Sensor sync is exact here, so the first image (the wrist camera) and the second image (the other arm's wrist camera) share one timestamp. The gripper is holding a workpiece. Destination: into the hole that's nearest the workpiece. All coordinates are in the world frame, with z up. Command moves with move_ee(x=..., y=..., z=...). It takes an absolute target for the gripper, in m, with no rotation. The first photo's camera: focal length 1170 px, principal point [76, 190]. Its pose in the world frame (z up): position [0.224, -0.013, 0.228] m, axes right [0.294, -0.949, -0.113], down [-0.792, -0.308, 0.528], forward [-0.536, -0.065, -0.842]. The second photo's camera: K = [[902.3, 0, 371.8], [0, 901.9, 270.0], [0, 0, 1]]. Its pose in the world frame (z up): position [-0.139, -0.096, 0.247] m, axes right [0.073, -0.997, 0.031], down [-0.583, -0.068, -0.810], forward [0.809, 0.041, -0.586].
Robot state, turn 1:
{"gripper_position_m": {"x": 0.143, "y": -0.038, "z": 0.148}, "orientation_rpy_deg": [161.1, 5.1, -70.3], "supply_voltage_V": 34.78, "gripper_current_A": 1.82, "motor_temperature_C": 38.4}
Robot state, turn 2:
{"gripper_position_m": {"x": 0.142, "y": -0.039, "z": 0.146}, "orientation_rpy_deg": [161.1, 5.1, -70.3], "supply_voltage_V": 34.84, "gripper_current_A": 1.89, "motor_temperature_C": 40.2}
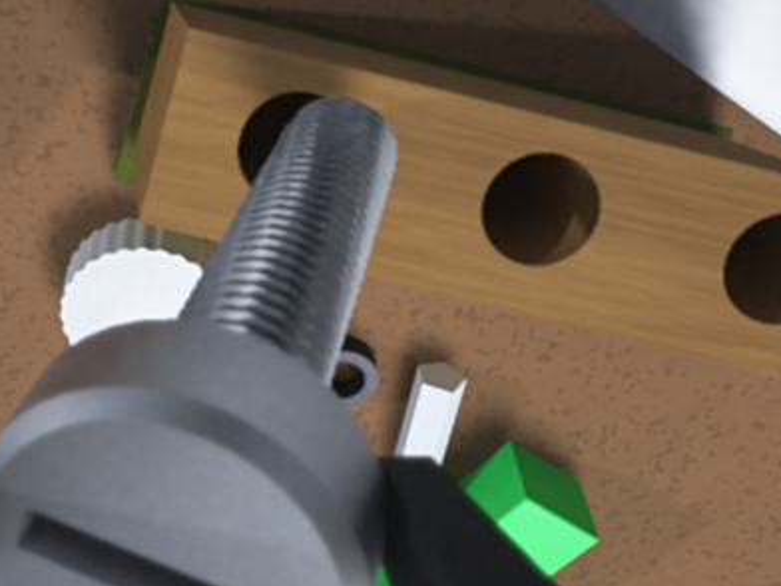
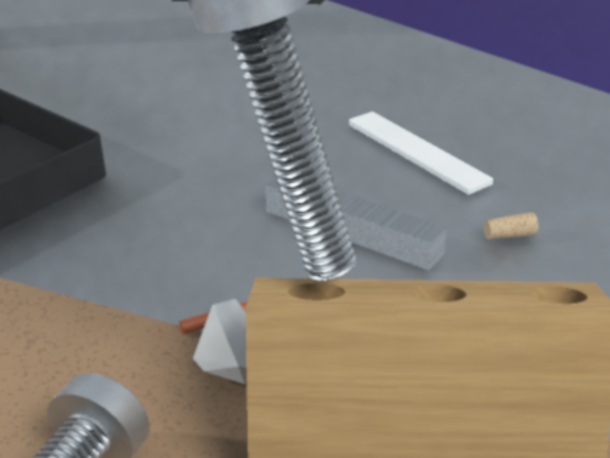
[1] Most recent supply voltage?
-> 34.84 V
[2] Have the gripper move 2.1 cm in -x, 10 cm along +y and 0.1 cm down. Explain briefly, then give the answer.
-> Now at {"x": 0.142, "y": -0.039, "z": 0.146}
Move by {"x": -0.021, "y": 0.100, "z": -0.001}
x: 0.142 - 0.021 = 0.121
y: -0.039 + 0.100 = 0.061
z: 0.146 - 0.001 = 0.145
Answer: move_ee(x=0.121, y=0.061, z=0.145)
